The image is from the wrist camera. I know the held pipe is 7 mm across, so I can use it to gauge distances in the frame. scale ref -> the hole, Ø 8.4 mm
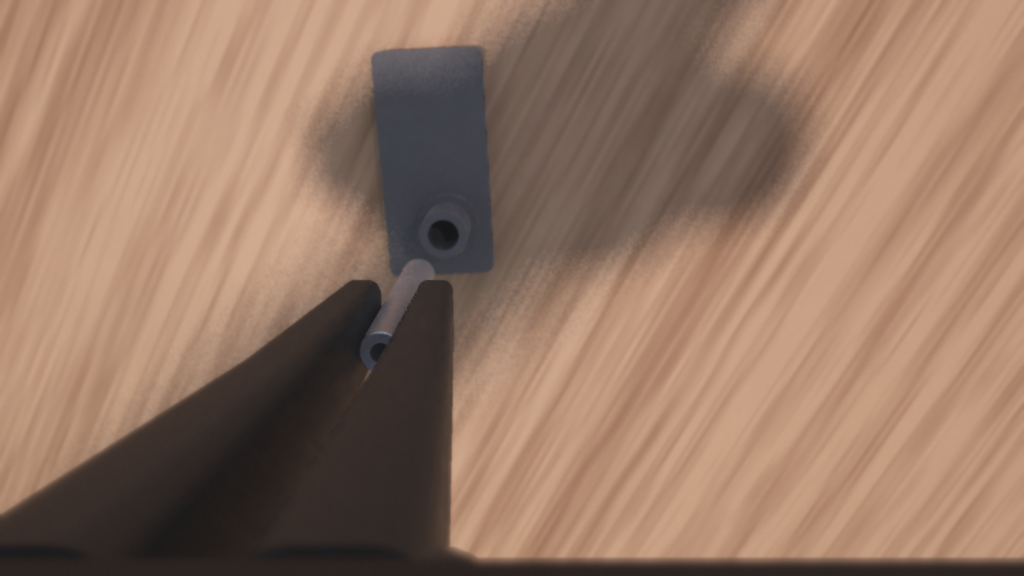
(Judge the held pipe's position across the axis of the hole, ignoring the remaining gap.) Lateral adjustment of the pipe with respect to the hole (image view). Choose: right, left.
Right
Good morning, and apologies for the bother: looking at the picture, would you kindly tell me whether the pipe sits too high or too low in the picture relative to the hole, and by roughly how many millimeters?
Too low, by 1.9 mm
